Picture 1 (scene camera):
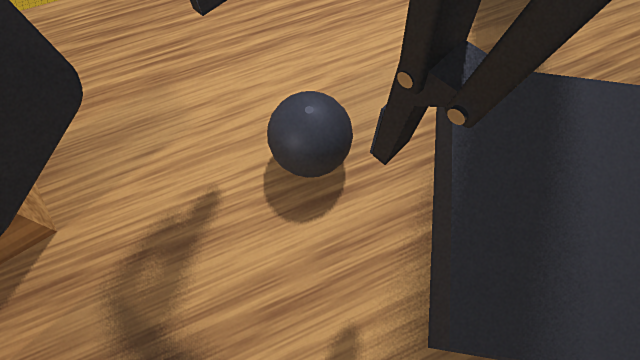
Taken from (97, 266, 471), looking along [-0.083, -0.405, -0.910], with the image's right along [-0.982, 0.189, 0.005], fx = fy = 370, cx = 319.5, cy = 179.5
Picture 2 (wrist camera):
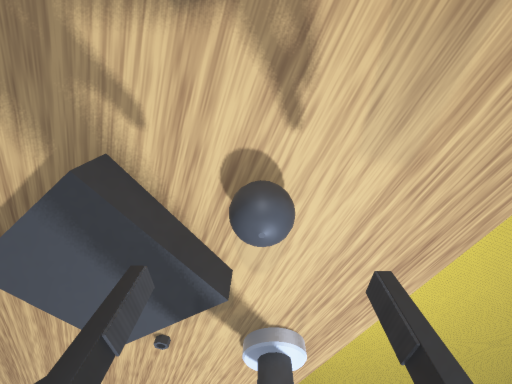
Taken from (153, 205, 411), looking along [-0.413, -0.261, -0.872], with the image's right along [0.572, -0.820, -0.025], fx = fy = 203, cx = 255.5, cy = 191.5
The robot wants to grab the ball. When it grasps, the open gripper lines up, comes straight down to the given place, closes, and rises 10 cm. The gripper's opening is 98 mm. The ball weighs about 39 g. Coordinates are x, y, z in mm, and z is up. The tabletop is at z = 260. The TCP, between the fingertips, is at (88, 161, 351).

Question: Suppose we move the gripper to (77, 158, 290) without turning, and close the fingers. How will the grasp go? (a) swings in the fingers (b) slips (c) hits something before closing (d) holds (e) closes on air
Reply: d

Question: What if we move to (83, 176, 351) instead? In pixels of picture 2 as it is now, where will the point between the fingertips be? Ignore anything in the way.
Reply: (224, 271)

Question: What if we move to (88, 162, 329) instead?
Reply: (257, 243)
